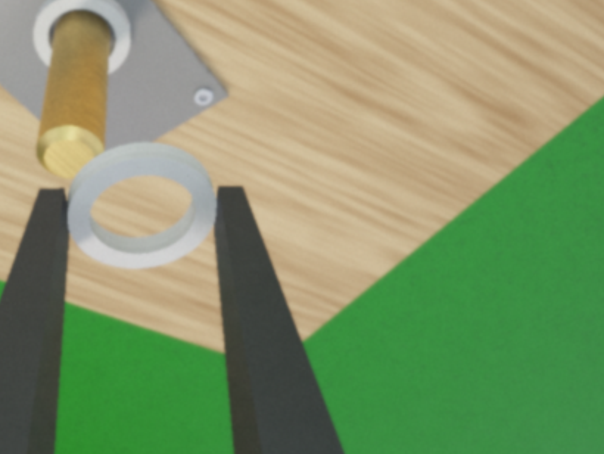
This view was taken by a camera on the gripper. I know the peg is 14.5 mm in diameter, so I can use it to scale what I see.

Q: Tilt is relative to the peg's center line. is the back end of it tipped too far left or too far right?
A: right
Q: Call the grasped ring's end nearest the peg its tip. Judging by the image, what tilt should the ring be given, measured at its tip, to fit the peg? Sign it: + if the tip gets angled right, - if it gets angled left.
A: 5.5°
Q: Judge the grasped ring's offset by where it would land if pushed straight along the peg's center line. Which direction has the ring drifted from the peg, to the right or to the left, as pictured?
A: It has drifted to the right.
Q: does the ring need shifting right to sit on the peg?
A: no
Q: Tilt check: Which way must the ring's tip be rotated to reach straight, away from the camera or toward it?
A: The tip must be rotated 2.7° toward the camera.
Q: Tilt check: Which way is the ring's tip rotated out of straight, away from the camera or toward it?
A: The tip is rotated 2.7° away from the camera.
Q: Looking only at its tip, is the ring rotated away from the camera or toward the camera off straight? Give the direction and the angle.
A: Away from the camera, 2.7°
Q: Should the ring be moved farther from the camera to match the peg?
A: Yes
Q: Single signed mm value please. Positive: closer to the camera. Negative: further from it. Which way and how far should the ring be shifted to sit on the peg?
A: -14
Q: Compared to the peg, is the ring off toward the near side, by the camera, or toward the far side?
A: Toward the near side, 14 mm.
